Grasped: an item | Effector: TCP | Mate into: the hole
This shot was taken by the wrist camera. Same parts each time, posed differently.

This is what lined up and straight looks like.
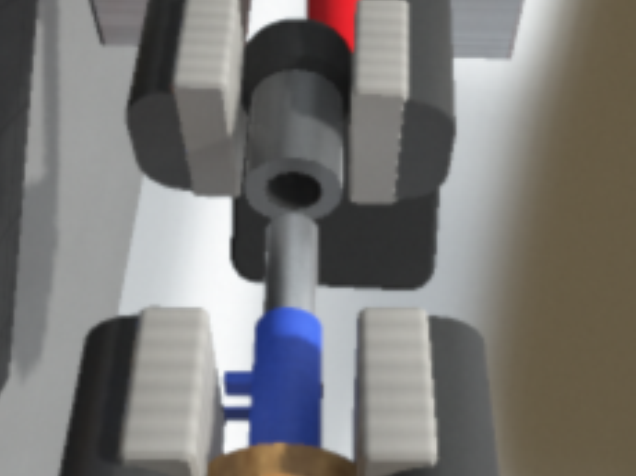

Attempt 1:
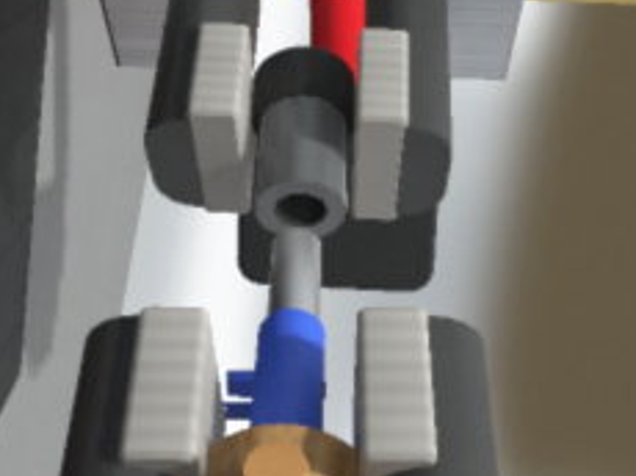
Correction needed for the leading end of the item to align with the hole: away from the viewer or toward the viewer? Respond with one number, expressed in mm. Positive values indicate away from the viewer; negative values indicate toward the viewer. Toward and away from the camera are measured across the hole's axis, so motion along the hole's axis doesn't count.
5
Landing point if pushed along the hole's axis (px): (298, 182)

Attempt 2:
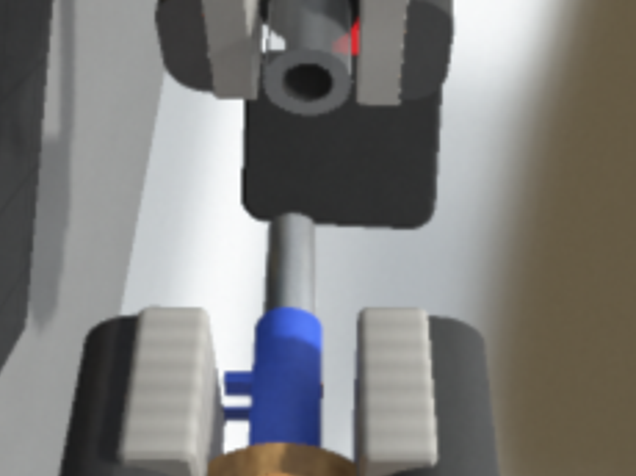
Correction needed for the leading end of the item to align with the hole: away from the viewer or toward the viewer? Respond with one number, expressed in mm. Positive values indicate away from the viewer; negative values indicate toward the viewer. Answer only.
0
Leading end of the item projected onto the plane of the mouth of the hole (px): (297, 83)

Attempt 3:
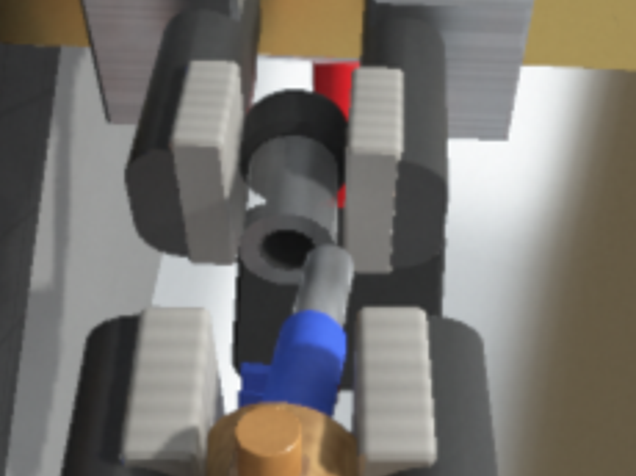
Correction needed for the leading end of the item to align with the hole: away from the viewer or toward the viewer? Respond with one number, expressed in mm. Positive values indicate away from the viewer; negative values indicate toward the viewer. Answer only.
0
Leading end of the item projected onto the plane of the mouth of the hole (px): (330, 253)

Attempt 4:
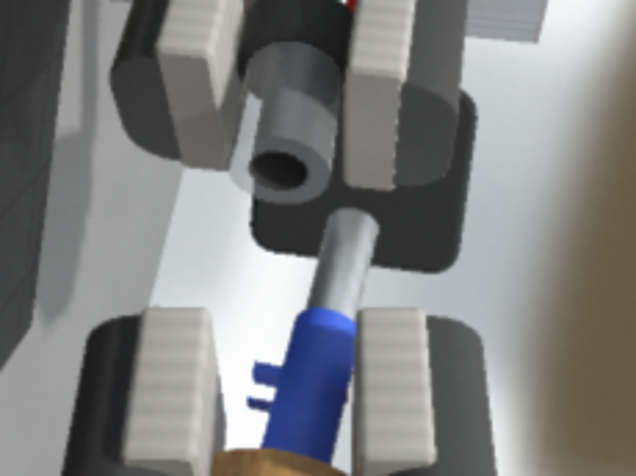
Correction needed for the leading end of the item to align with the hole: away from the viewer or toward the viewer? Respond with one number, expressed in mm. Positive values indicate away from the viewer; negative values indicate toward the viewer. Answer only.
-4
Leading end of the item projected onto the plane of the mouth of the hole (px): (355, 206)

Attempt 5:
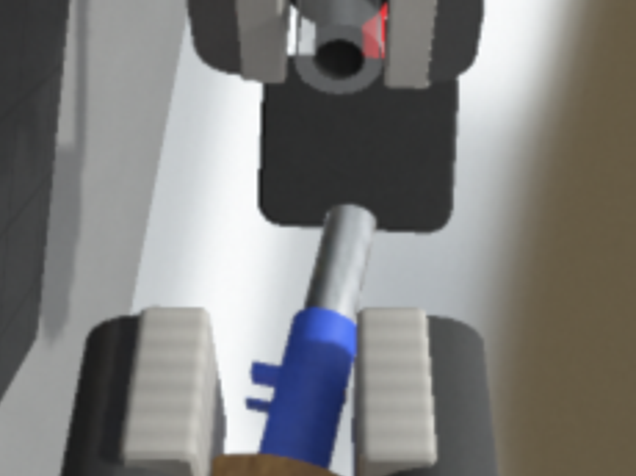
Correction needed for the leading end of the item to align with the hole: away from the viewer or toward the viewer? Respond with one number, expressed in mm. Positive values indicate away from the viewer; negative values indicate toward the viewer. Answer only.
-1
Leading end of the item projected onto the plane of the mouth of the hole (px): (349, 63)

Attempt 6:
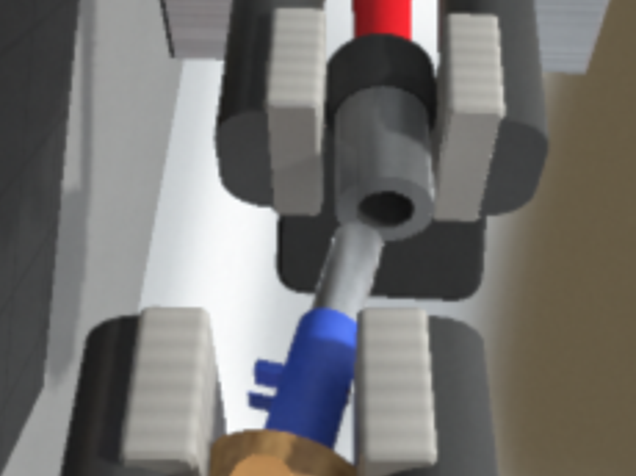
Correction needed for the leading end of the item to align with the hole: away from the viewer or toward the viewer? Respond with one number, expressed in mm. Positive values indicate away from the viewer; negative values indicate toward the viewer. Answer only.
-1
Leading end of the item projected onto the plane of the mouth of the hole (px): (358, 215)

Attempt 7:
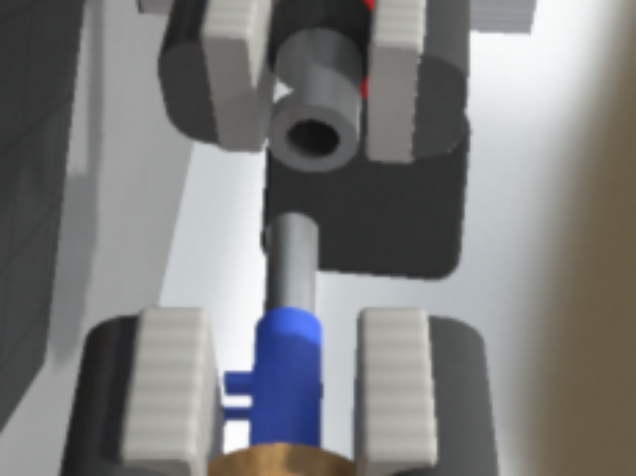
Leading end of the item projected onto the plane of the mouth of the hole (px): (301, 139)
